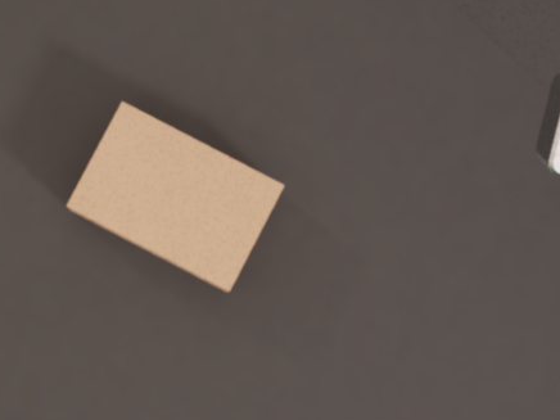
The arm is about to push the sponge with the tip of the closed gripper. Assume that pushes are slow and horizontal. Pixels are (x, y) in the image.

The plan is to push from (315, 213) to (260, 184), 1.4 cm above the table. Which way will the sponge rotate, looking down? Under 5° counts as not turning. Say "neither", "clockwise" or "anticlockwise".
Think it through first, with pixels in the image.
In the image, it goes mostly left.
The center of mass is at (175, 198).
The push's line passes above the center of mass.
Pushing left, above the center of mass, turns it counterclockwise.
Answer: anticlockwise
